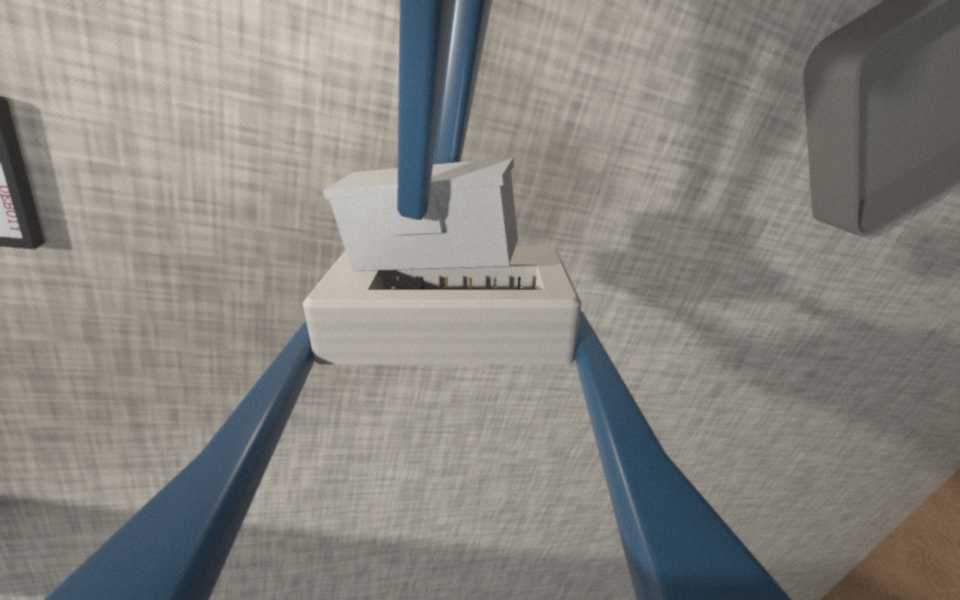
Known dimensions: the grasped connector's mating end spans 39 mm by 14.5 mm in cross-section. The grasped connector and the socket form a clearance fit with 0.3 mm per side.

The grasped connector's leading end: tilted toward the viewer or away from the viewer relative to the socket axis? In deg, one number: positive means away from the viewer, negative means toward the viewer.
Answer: +2.7

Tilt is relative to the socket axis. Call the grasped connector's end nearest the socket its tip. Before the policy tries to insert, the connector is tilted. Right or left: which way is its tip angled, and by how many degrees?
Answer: Right, 8.2 degrees

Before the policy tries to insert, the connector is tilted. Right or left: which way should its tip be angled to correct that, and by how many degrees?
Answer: Left, 8.2 degrees

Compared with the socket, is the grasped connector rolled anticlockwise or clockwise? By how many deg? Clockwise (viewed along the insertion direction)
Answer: clockwise, 12.6 deg

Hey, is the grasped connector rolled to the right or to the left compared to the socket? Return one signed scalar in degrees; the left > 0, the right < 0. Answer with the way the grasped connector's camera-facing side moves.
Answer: +12.6

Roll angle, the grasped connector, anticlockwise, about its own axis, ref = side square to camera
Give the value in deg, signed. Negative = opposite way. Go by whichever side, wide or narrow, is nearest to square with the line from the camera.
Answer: -22.2

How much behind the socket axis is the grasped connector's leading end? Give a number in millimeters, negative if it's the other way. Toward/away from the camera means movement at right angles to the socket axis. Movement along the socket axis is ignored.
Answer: +6.1

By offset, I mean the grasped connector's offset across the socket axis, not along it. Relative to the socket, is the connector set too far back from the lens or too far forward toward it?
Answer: Too far back from the lens, 6.1 mm.

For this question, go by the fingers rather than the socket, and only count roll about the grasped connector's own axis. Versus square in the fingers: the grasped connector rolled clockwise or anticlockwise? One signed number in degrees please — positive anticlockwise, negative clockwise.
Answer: -0.8

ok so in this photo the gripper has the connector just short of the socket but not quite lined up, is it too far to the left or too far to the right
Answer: too far to the left

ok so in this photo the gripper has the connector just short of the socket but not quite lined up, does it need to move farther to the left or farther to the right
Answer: farther to the right
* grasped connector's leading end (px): (436, 256)
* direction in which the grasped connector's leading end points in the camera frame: [0.14, 0.86, 0.50]
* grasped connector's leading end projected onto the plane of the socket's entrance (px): (436, 267)
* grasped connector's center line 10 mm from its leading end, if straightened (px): (434, 216)
